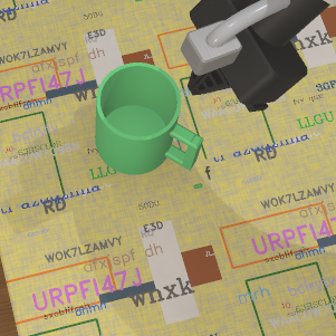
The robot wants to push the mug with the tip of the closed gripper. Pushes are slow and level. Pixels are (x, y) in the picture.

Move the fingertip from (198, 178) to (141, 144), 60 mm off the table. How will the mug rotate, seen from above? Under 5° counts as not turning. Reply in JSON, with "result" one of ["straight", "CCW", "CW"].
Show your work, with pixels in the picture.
In the picture, it goes mostly left.
The center of mass is at (141, 126). Projected to the push's height, it's at (142, 118).
The push's line passes below the center of mass.
Pushing left, below the center of mass, turns it clockwise.
Answer: {"result": "CW"}
